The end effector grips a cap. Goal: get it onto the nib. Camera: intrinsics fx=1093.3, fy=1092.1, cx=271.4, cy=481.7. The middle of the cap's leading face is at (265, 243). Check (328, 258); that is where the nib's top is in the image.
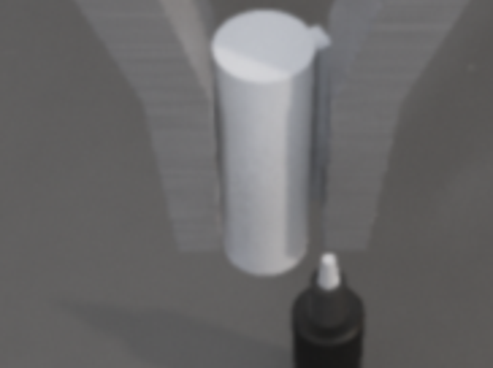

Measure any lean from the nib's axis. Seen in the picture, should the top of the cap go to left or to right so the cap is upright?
left

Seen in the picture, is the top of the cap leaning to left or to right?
right

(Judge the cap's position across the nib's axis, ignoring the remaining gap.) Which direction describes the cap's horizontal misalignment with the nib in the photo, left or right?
Left

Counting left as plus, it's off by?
8.8 mm

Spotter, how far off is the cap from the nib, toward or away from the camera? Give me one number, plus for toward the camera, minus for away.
+4.8 mm

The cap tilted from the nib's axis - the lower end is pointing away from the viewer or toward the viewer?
toward

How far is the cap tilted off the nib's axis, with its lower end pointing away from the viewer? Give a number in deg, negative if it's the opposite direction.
-2.5
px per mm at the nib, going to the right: 6.9
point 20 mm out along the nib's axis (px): (329, 164)
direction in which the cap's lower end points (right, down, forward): [0.00, 0.47, 0.89]
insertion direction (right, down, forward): [0.04, 0.43, 0.90]
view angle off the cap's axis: 40.1°
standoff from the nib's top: 10.3 mm
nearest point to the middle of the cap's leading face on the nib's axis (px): (329, 212)
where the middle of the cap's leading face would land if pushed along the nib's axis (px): (268, 288)
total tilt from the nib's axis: 3.4°
